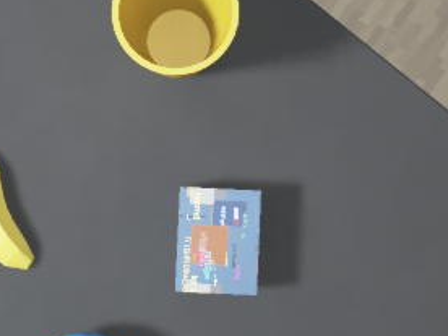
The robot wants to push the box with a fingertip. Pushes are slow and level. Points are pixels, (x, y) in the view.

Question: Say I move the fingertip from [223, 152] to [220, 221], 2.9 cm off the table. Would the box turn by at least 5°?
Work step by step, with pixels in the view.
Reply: In the view, it goes mostly down.
The center of mass is at [217, 238].
The push's line passes through the center of mass.
Pushing down, through the center of mass, slides it with almost no turn.
Answer: No.
